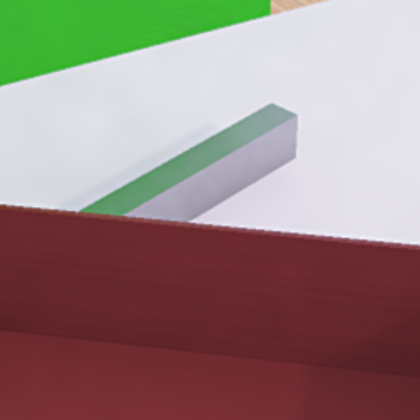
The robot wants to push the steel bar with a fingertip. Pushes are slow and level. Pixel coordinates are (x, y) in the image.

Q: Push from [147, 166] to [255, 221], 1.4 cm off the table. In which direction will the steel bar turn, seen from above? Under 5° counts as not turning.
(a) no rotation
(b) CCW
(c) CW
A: b
